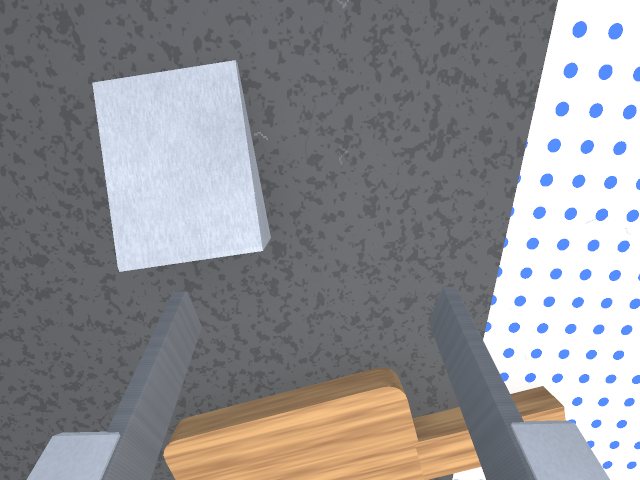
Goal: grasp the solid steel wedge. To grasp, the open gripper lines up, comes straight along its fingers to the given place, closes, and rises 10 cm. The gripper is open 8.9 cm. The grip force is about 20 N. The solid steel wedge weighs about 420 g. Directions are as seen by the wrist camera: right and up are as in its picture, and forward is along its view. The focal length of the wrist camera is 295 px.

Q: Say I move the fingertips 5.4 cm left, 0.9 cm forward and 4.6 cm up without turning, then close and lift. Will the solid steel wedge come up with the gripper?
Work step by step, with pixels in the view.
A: Open fingertips: [69, 188] and [292, 185]
Their height above the table: 1.2 cm
Way in: clear.
The fingers overlap it by 1.3 cm from their tips.
Width at the pads: 5.9 cm
Once gripped, the pads press on it about 10° from head-on.
Weight: about 420 g
Center of mass: [188, 189]
The pads can hold that.
Answer: Yes
